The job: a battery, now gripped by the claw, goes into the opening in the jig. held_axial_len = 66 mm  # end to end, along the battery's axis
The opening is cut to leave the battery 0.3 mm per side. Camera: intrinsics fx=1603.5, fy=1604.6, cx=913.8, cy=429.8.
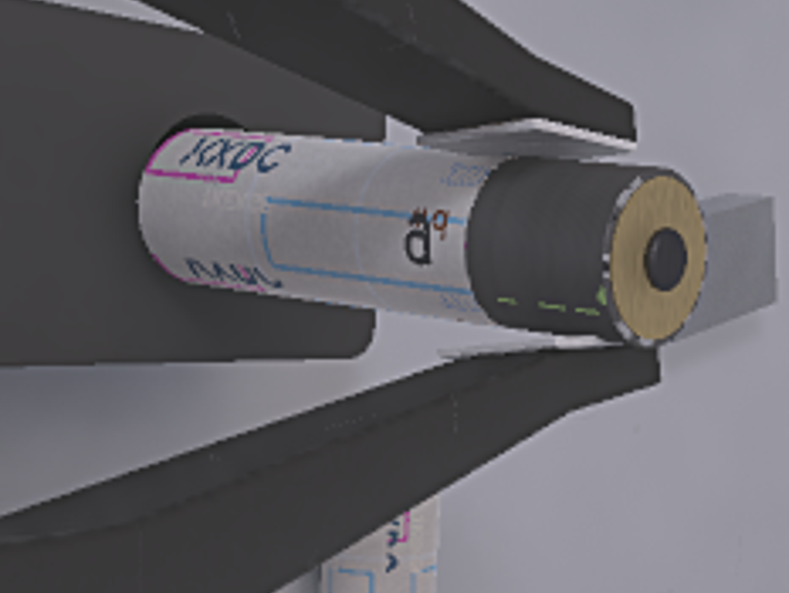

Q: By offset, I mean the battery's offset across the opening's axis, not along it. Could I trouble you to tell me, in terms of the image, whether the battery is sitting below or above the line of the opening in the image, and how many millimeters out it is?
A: Below, 1.7 mm
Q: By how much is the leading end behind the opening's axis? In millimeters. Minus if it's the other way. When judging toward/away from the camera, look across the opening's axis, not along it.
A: -4.3
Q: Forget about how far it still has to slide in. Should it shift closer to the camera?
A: No
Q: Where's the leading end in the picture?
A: (202, 206)
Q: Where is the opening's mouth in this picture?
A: (211, 193)
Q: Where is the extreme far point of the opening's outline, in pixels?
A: (272, 198)
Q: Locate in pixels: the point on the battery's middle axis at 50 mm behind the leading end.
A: (541, 245)
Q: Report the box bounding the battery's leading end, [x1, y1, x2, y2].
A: [135, 127, 264, 283]
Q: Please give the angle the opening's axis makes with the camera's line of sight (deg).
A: 41°
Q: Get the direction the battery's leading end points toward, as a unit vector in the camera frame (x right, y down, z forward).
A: [-0.90, -0.14, 0.42]
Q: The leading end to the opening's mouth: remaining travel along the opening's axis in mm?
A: 3.6 mm
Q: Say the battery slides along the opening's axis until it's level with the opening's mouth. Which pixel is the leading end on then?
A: (180, 204)
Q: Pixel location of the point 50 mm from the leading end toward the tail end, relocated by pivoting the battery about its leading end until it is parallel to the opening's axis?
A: (542, 238)
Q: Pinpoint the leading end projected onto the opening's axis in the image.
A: (232, 194)
